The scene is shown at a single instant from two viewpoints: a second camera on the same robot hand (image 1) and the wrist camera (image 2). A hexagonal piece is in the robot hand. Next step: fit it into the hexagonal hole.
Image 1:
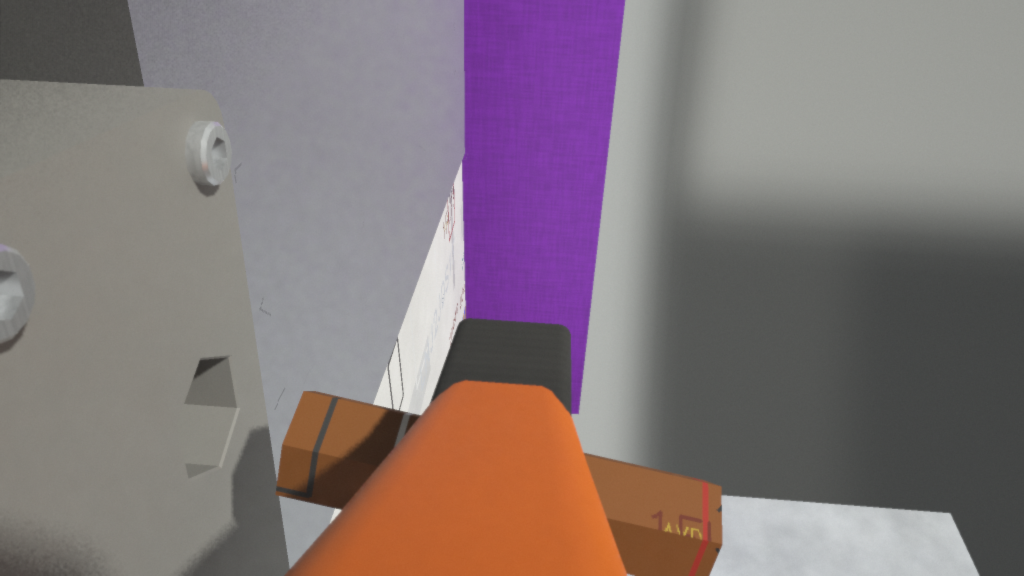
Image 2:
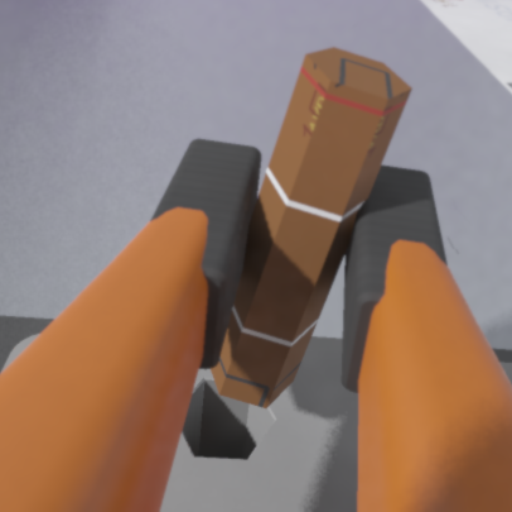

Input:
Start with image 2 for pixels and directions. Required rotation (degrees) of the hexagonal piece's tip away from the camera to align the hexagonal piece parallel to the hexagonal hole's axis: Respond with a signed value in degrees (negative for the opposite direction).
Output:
0

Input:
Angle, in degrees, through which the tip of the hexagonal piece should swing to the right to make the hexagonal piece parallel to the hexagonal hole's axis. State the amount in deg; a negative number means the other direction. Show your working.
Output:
Tip at x=249, y=367
30 mm back along its center line: x=320, y=175
If it were straight, that would be at x=272, y=166
The difference has a component of 48.5 px to the right
At about 8.86 px/mm, that's 48.5 / 8.86 = 5.5 mm
Its rear end leans asin(5.5 / 30) = 11° that way, so its tip points to the left
Final answer: 11

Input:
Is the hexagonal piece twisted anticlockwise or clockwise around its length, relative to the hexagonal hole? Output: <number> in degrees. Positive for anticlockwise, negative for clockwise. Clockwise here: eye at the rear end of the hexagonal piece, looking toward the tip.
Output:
-6
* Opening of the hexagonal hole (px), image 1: x=211, y=415
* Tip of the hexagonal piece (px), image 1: x=296, y=440
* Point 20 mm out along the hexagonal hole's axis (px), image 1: x=405, y=430
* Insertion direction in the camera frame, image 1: [-1.00, -0.06, 0.05]
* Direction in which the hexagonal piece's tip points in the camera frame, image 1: [-0.97, -0.23, -0.03]
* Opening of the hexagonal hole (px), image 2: x=225, y=415
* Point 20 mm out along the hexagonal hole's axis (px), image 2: x=237, y=296
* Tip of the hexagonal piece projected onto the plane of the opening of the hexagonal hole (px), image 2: x=243, y=416
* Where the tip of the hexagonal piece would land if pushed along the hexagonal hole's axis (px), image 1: x=215, y=434
